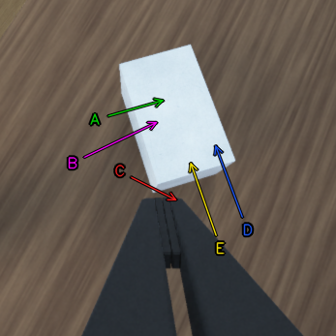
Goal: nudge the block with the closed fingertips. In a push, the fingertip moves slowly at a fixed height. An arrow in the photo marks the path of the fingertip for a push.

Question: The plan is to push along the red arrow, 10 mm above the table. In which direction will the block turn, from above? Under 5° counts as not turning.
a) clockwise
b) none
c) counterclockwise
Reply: c
